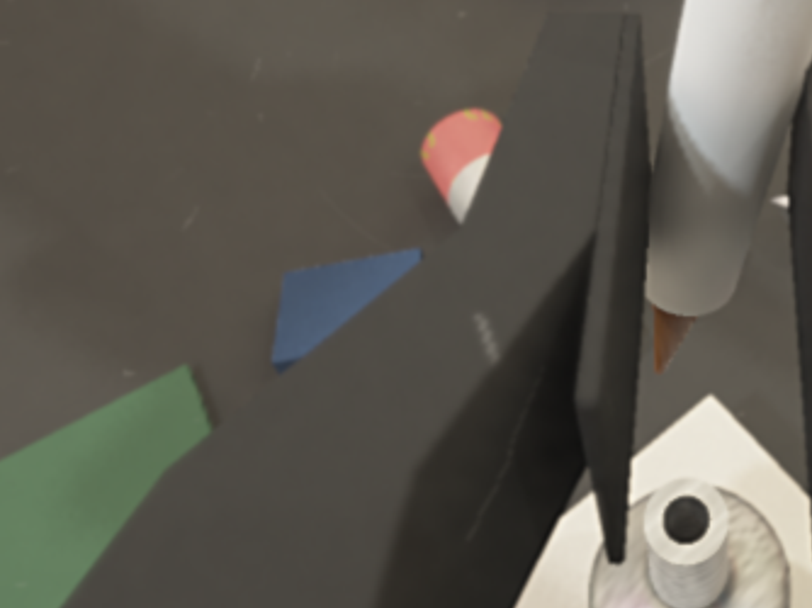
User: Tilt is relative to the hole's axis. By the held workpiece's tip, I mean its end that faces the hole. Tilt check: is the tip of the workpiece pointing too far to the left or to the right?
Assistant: left

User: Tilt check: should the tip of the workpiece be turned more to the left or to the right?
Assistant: right

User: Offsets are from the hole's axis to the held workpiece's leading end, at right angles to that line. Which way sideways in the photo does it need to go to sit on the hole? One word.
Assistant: right
